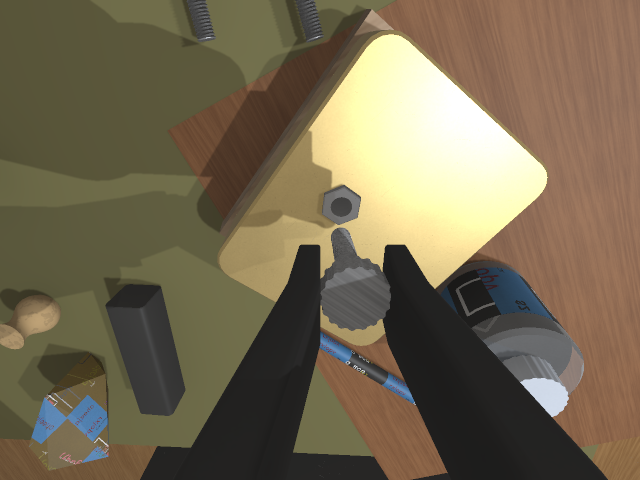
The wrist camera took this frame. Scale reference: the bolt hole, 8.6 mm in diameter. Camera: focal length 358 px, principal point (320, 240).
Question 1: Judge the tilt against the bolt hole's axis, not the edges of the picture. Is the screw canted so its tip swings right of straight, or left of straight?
Left

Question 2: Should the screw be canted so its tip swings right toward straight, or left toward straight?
Right

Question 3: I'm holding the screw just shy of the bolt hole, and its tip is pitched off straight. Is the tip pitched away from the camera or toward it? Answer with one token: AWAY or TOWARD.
AWAY

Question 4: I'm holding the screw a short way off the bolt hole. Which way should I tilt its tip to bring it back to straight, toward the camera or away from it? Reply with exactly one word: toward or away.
toward

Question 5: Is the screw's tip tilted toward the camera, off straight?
No.

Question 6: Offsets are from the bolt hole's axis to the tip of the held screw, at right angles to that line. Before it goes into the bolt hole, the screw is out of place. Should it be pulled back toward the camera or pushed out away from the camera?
Pulled back

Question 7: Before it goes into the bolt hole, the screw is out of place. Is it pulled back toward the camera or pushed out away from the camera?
Pushed out

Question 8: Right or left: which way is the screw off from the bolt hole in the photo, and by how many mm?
Left, 1.6 mm

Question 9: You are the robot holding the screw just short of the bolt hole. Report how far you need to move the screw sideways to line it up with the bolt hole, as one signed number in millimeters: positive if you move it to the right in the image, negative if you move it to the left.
+1.6 mm
